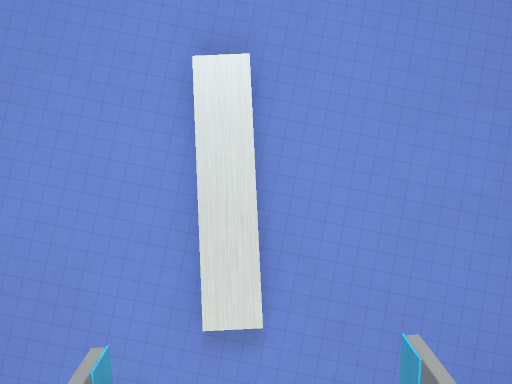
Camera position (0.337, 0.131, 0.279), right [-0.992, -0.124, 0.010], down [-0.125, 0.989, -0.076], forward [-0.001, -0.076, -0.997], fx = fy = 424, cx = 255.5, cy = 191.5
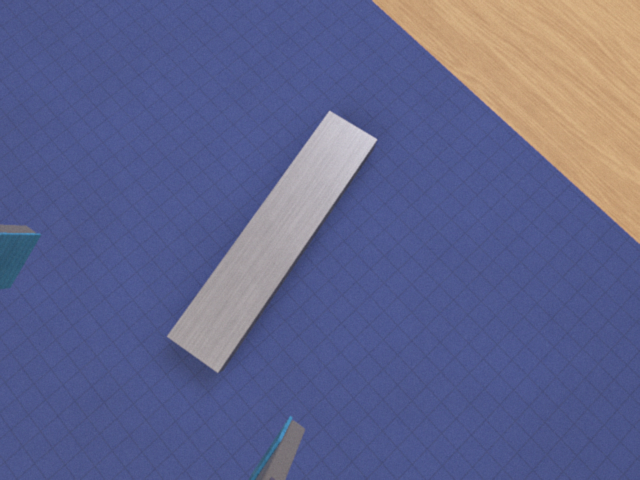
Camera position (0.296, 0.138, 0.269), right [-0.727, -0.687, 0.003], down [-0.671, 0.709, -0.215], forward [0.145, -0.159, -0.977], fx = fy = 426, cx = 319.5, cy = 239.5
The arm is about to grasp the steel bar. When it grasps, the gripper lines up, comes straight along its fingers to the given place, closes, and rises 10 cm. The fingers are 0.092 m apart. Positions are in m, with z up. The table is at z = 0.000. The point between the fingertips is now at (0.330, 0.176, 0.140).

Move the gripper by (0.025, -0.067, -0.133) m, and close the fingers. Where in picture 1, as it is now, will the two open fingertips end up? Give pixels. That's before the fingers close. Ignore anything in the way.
(156, 189) and (299, 184)

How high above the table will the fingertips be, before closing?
0.007 m

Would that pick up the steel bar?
Yes.
